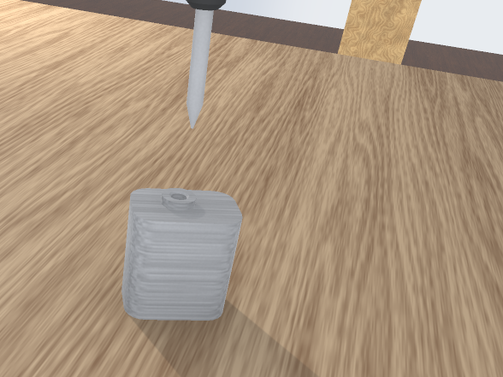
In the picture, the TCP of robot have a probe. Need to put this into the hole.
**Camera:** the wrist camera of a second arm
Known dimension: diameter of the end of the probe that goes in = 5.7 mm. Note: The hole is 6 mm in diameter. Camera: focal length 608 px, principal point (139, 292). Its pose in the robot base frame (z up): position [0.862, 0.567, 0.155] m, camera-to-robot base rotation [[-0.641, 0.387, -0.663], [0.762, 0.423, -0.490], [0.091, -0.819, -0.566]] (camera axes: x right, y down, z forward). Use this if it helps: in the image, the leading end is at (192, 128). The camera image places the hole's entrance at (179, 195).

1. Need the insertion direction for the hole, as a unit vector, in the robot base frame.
[0.00, 0.00, -1.00]

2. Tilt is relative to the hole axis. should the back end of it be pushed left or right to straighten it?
right

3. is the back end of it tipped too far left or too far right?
left

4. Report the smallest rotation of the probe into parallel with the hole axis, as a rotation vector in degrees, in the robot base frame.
[-2, -1, 0]

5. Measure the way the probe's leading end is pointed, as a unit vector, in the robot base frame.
[-0.02, 0.03, -1.00]

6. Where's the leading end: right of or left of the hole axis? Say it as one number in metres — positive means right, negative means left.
0.0013

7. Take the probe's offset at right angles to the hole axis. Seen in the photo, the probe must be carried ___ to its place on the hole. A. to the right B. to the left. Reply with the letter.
B

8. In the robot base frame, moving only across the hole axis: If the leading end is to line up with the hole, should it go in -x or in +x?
+x

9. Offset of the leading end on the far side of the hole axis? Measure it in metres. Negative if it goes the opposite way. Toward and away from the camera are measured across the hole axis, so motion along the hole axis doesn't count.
0.0025
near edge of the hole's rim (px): (178, 198)
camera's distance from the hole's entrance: 22.9 cm
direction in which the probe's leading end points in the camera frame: [-0.05, 0.82, 0.57]
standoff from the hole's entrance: 0.0250 m
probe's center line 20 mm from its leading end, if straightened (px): (200, 69)
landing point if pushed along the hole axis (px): (182, 193)
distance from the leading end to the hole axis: 0.0028 m
